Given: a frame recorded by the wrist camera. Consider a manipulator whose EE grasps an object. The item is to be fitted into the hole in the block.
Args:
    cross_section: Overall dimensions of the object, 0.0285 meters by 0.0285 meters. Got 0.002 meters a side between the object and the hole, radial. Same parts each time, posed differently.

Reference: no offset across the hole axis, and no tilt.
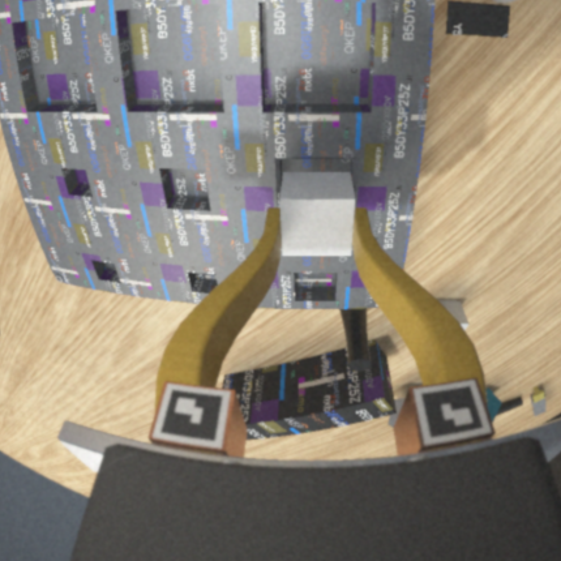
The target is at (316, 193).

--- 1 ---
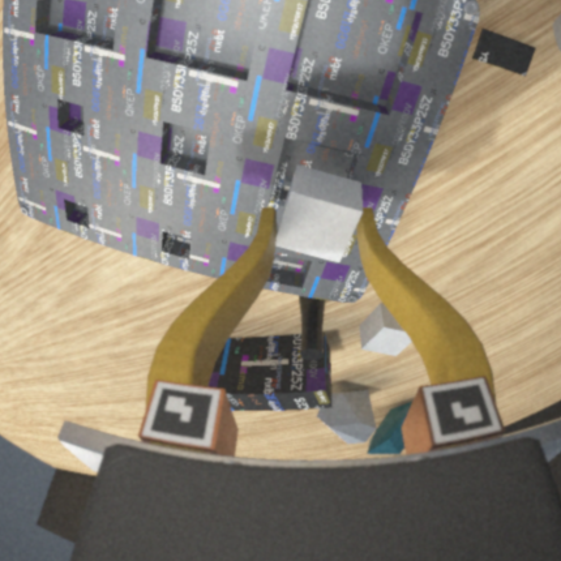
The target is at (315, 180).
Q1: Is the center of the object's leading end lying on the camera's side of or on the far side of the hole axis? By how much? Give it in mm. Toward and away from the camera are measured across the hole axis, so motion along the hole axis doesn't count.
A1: 4.0 mm to the far side

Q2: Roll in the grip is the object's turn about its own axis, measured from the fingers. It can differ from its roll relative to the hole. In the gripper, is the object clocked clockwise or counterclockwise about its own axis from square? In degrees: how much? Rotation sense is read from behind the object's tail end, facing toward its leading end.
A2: 16° clockwise
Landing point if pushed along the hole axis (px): (319, 187)
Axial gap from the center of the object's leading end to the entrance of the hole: 10.0 mm

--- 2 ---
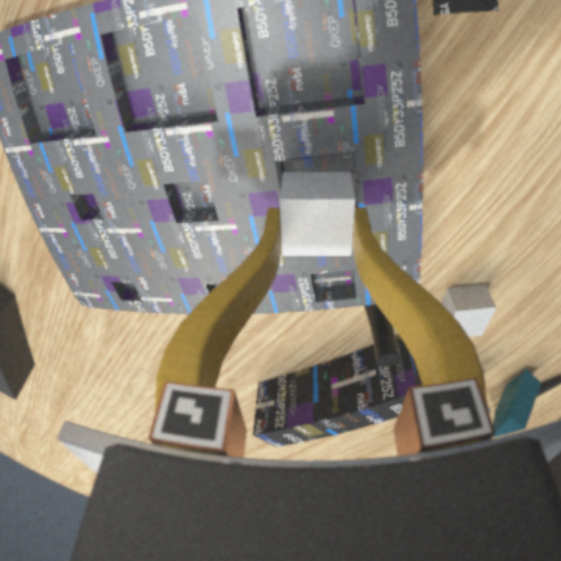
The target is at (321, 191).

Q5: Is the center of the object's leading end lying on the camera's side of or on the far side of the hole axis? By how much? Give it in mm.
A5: 1.7 mm to the far side

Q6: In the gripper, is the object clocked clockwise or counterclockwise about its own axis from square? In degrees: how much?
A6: 0°
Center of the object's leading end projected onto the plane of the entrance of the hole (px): (316, 194)
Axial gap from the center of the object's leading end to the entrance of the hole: 4.5 mm

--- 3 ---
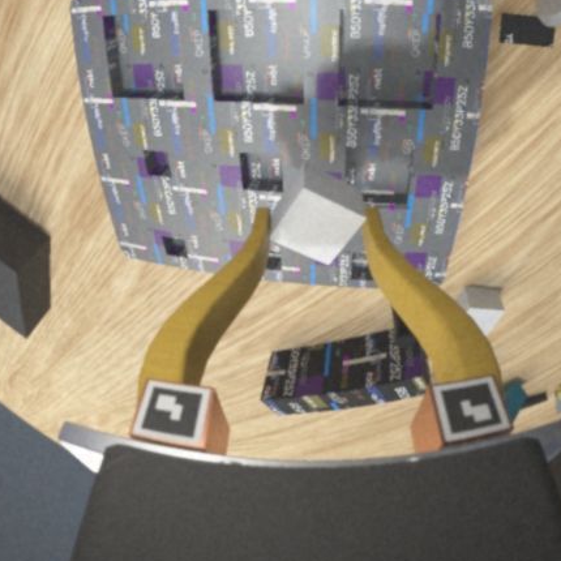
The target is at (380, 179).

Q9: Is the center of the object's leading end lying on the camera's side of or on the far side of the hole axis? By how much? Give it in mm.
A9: 5.4 mm to the camera's side

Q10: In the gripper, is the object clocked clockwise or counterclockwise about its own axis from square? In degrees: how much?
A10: 30° clockwise
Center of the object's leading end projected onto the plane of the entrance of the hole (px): (322, 167)
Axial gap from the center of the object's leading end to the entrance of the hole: 29.9 mm

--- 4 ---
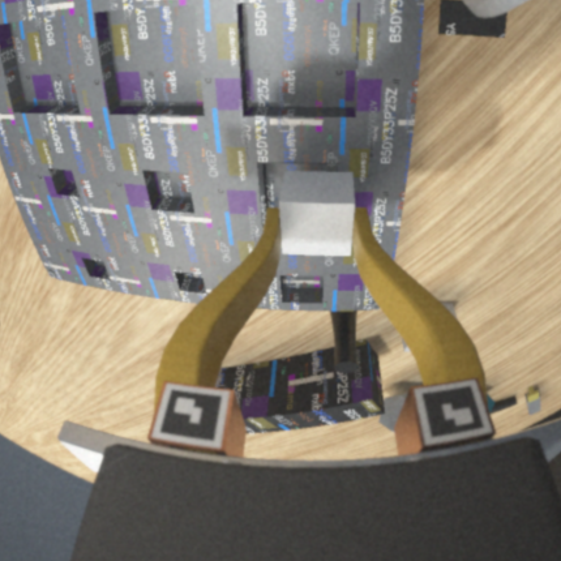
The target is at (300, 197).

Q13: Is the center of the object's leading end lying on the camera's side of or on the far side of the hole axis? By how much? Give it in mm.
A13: 1.1 mm to the camera's side

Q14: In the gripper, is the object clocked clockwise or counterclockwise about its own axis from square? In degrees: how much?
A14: 0°
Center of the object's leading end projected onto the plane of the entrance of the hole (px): (318, 196)
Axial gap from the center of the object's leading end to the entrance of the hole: 1.4 mm

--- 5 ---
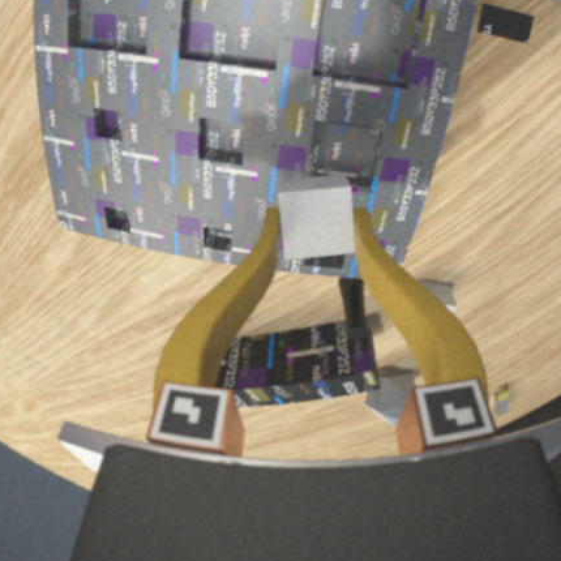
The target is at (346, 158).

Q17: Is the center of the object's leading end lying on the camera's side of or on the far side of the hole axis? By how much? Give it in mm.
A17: 9.9 mm to the far side

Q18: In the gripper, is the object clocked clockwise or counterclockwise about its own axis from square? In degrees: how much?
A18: 5° counterclockwise
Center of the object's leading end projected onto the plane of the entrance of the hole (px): (313, 179)
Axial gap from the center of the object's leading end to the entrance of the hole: 25.1 mm

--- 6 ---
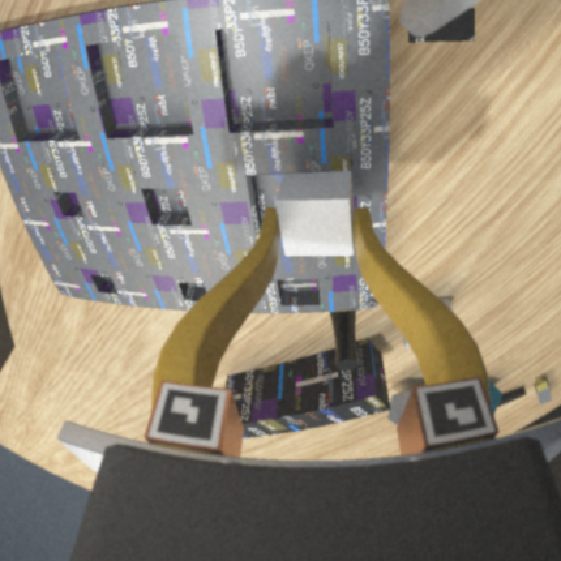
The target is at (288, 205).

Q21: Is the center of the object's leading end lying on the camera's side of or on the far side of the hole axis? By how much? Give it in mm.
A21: 9.6 mm to the camera's side

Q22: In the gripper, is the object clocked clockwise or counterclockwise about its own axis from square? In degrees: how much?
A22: 6° counterclockwise
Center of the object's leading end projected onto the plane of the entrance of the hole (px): (320, 189)
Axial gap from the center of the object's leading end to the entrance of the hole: 8.9 mm

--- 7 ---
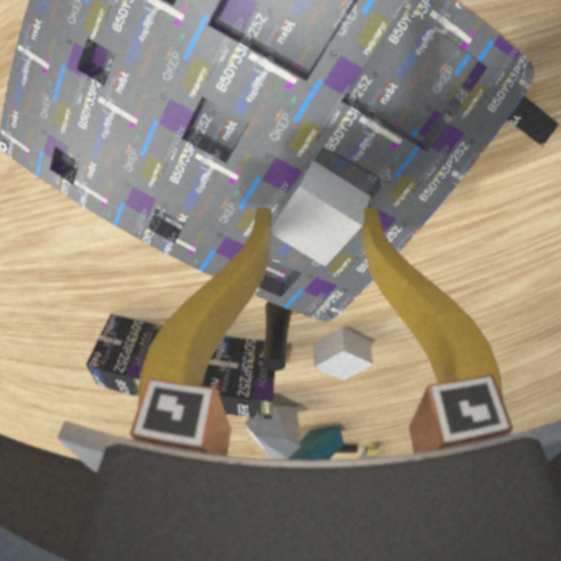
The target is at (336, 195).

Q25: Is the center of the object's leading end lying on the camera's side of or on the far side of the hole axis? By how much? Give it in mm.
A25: 1.5 mm to the camera's side

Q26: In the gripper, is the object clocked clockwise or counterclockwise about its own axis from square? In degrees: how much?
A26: 29° clockwise
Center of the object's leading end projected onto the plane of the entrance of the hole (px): (324, 193)
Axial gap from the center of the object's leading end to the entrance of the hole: 5.3 mm
